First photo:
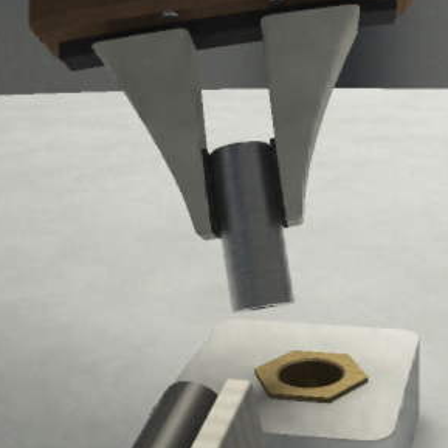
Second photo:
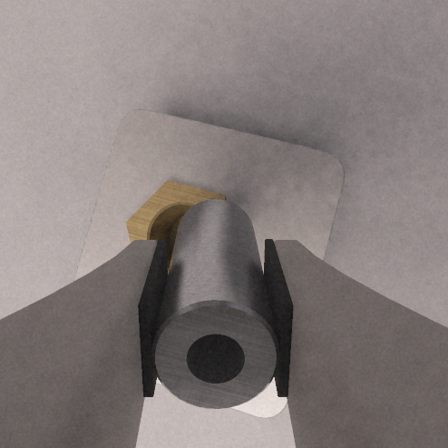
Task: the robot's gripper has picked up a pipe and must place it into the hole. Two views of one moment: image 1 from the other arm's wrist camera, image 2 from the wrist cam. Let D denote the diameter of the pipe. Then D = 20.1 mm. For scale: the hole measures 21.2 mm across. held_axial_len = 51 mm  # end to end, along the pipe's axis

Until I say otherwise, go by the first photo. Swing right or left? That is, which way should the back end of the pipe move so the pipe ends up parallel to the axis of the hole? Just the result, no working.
right
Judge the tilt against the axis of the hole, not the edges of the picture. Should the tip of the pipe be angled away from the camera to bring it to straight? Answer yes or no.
yes
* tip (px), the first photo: [263, 307]
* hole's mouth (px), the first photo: [310, 372]
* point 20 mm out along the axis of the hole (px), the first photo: [308, 314]
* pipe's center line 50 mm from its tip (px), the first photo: [240, 151]
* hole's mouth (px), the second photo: [181, 237]
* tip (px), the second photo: [215, 235]
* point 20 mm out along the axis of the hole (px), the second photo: [165, 235]
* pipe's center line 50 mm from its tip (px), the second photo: [215, 356]
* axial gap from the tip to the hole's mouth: 23 mm
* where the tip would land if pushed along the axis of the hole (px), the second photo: [225, 238]
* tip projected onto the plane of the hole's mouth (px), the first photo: [267, 374]
